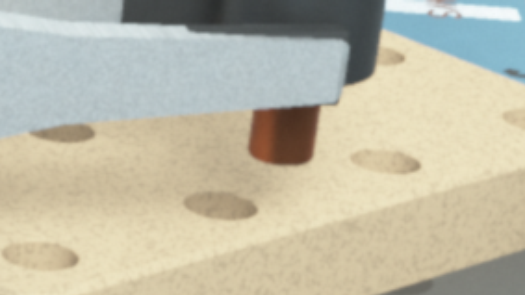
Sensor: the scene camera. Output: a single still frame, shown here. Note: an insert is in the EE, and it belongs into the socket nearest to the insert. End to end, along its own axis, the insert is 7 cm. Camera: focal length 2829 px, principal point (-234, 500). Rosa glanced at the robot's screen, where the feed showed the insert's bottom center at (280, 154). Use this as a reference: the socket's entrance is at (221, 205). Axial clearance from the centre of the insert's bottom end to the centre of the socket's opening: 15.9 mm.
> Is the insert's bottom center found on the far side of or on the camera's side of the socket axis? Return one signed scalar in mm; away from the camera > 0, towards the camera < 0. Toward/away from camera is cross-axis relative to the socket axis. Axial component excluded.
-8
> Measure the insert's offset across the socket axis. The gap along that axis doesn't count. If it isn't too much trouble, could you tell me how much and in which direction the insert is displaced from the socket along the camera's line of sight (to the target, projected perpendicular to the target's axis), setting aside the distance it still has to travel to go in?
8 mm toward the camera
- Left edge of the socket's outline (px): (184, 201)
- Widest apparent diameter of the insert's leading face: 63 px
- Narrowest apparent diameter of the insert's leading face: 22 px
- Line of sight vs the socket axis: 68 degrees
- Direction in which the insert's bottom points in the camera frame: [-0.05, 0.88, 0.48]
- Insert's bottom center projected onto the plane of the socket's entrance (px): (270, 225)
